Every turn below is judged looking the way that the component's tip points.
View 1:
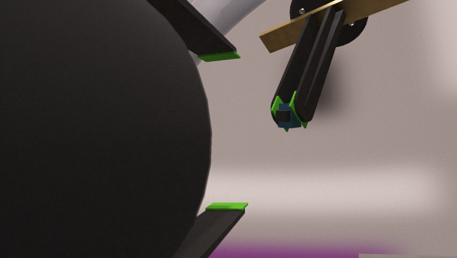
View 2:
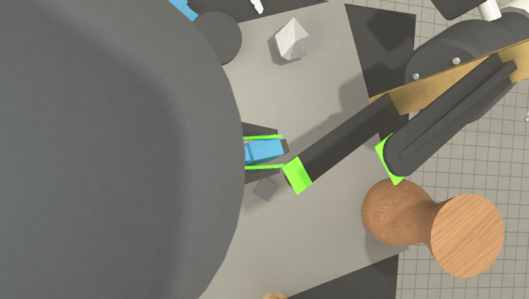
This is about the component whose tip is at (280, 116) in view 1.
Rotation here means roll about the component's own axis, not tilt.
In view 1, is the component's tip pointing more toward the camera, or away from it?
toward
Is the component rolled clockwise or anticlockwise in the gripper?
anticlockwise
